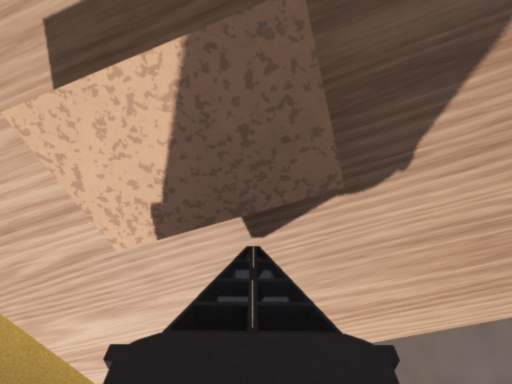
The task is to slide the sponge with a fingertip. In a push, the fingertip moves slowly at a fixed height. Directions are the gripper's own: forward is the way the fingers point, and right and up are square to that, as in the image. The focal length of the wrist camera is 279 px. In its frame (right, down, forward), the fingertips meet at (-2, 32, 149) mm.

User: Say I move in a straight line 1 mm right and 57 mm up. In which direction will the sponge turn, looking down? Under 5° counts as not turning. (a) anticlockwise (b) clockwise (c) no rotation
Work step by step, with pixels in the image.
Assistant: The push goes from (253, 251) to (255, 155).
In the image, it goes mostly up.
The center of mass is at (193, 138). Projected to the push's height, it's at (196, 133).
The push's line passes right of the center of mass.
Pushing up, right of the center of mass, turns it counterclockwise.
Answer: a
